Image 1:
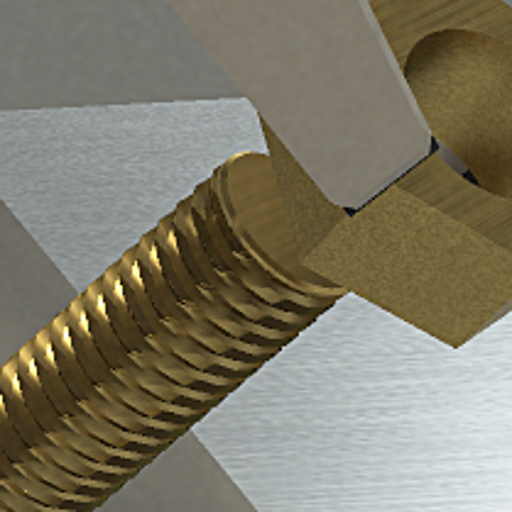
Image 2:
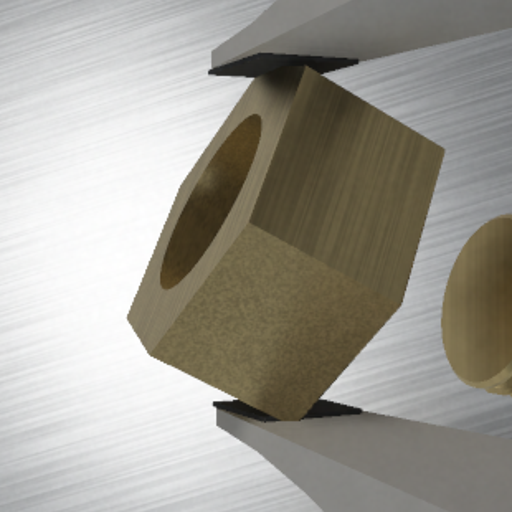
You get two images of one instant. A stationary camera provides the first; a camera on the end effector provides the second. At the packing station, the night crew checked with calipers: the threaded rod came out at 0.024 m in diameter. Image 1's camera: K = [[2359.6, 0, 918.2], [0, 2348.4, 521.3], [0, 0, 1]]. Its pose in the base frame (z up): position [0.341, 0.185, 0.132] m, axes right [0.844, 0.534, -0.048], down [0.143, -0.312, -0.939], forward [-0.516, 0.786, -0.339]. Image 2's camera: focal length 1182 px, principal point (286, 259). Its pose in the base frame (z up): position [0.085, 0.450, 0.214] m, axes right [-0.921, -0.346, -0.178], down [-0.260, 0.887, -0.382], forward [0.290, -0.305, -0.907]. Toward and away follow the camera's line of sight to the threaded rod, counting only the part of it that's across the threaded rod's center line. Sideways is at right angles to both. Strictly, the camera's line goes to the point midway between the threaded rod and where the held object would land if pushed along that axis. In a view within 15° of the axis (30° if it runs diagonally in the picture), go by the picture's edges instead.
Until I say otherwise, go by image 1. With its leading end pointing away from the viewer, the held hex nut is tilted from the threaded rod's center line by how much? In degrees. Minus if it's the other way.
+15

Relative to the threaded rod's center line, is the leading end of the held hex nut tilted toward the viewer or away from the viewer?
Away

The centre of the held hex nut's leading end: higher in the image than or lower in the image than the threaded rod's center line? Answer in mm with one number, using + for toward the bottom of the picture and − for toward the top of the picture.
+8

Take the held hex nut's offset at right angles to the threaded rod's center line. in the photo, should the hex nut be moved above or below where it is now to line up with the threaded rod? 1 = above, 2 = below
1

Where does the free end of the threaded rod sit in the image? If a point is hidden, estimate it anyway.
(295, 220)

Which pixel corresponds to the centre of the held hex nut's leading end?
(409, 199)

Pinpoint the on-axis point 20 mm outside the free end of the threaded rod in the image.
(394, 132)

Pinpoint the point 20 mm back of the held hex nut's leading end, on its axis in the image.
(491, 116)

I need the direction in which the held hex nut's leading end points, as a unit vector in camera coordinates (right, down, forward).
[-0.64, 0.43, 0.63]

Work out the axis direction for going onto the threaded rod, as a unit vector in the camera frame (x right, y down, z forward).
[-0.75, 0.52, 0.41]

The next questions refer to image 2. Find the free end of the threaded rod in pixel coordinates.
(487, 299)

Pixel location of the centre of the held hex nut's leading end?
(343, 274)

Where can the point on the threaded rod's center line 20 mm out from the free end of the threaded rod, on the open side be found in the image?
(351, 266)

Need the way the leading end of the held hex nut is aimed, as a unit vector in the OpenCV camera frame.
[0.84, 0.45, 0.29]

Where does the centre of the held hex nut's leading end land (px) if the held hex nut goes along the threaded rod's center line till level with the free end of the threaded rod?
(452, 300)

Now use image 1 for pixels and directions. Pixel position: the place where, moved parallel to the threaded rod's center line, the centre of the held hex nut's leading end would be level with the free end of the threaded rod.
(325, 272)

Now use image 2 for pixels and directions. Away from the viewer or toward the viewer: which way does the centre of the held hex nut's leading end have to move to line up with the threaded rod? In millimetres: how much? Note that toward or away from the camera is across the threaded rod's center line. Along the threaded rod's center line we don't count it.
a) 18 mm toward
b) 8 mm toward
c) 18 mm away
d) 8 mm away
b

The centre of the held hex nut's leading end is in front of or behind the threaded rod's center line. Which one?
Behind

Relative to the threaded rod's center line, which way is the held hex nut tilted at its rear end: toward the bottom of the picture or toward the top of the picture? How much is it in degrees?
Up, 14°

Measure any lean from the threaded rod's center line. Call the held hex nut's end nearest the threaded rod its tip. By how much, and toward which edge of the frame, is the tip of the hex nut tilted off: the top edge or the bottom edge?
14° toward the bottom edge
